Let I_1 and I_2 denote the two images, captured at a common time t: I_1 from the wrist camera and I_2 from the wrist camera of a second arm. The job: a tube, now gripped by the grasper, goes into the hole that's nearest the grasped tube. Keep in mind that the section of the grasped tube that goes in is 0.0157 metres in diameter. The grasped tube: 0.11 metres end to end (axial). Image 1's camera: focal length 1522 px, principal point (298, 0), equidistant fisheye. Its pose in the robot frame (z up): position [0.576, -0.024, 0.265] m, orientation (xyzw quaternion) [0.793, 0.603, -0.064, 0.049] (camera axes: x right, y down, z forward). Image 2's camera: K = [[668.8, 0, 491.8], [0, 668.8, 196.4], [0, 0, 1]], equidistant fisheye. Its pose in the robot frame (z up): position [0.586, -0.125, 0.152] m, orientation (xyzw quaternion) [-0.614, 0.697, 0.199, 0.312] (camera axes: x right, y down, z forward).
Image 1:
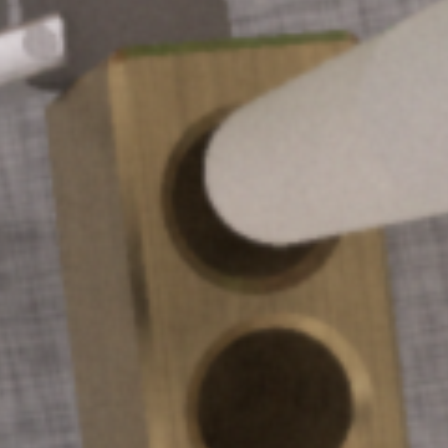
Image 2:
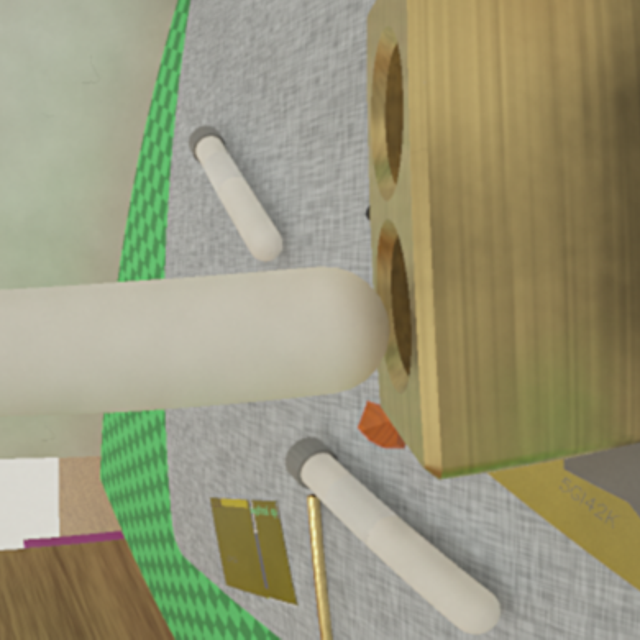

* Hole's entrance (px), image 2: (391, 306)
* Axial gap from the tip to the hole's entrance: 0.6 mm
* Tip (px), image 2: (387, 323)
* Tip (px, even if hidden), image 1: (258, 177)
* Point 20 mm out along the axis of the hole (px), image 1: (310, 189)
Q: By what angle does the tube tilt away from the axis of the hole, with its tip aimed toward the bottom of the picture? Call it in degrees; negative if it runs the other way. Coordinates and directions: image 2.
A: -2
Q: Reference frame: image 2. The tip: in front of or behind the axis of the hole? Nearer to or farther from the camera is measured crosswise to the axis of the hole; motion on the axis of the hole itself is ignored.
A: Behind
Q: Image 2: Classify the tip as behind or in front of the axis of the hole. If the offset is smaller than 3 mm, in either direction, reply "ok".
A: ok
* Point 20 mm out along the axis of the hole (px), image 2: (229, 315)
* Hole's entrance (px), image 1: (256, 197)
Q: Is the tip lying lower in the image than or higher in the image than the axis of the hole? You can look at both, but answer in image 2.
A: Lower
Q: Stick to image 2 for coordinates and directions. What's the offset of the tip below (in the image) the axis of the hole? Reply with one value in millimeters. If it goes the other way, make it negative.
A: +2.1
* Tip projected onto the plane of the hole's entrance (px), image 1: (256, 178)
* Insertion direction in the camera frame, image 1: [-0.29, 0.17, 0.94]
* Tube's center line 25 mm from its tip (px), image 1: (331, 152)
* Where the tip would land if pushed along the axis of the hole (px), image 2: (392, 323)
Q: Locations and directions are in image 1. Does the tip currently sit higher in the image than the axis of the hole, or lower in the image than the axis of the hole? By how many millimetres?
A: 2.2 mm higher
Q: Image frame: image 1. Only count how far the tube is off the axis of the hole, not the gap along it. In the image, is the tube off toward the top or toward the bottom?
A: Top
